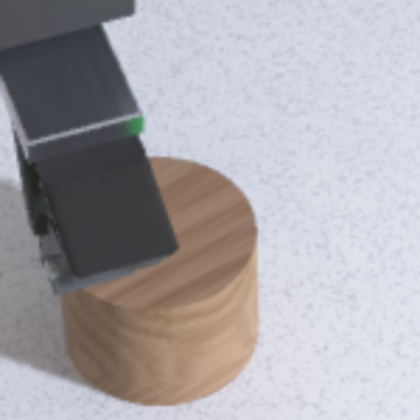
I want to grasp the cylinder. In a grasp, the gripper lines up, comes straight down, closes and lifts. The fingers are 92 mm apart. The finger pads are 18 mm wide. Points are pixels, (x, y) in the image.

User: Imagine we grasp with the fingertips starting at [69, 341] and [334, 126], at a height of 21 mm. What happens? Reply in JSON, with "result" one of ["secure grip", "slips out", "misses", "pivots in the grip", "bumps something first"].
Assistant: {"result": "secure grip"}
